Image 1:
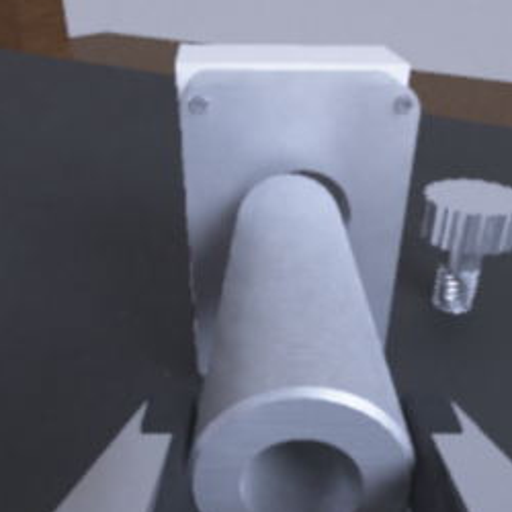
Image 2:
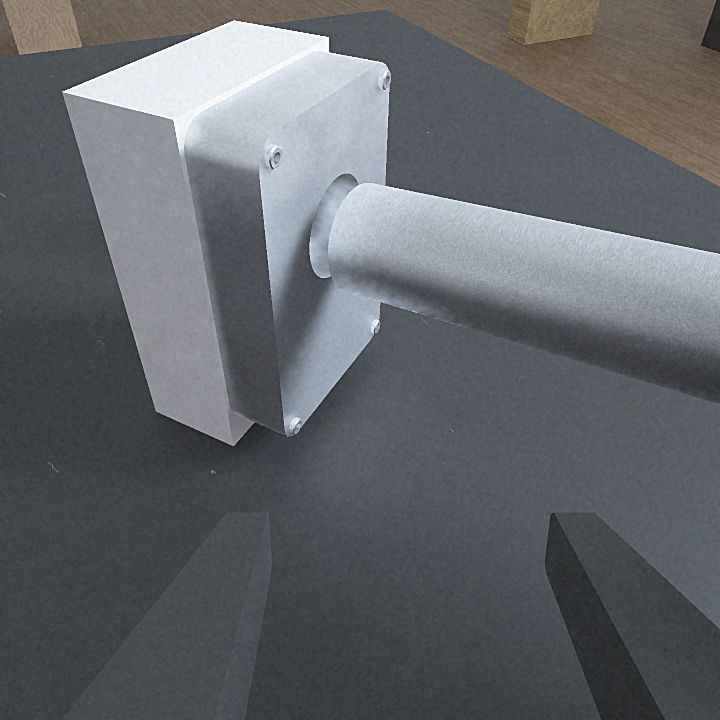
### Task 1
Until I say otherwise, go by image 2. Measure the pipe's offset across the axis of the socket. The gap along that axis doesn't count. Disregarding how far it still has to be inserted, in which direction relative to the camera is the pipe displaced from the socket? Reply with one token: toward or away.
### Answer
toward

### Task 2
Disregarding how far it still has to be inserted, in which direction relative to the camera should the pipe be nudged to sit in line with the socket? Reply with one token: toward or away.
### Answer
away

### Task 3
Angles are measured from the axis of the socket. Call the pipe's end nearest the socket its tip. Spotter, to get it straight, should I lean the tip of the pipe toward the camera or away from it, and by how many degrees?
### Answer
Toward the camera, 8°

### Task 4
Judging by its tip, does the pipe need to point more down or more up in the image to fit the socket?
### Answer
up

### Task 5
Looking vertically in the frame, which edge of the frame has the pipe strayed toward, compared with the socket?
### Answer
The bottom edge

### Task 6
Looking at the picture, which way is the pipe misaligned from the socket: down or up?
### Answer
Down

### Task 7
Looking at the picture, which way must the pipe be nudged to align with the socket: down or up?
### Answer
Up
